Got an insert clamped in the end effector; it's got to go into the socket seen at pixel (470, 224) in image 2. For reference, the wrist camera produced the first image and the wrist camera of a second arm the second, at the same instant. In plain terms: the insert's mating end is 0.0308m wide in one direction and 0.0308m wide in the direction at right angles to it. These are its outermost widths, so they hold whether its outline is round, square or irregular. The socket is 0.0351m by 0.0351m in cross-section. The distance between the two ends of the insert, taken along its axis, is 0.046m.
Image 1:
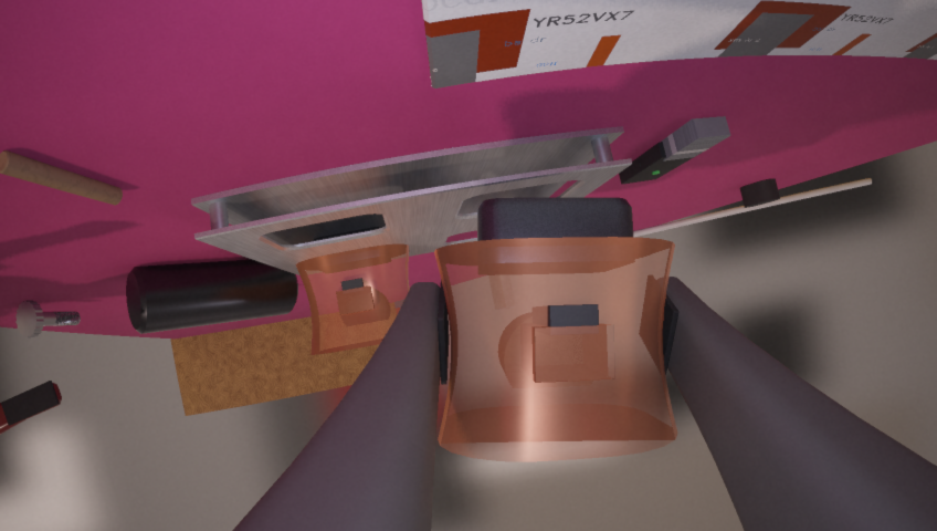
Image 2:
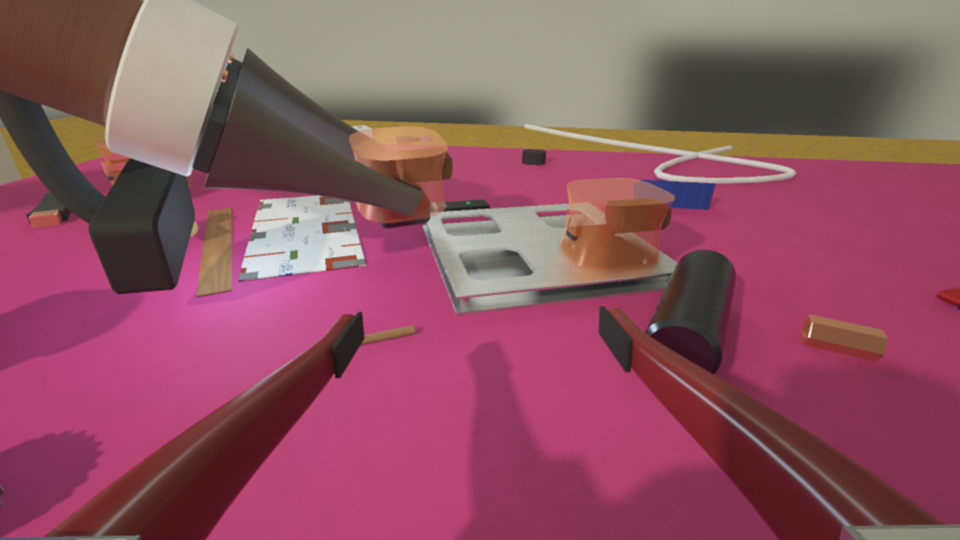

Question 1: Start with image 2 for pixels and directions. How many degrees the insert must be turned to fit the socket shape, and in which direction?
7° clockwise
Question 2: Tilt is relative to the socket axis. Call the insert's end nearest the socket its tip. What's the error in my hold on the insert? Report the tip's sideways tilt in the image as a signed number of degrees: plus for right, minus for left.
-2°
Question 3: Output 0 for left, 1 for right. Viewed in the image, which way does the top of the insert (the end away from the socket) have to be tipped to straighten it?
0
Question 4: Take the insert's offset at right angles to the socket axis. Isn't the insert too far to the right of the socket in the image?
No
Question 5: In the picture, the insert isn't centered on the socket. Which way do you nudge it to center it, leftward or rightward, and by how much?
Rightward, 44.5 mm
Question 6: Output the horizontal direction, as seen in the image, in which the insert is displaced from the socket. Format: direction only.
left
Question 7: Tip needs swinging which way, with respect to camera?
Toward the camera.
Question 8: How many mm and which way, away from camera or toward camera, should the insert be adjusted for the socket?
12.1 mm away from the camera.
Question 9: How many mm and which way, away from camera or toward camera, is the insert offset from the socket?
12.1 mm toward the camera.
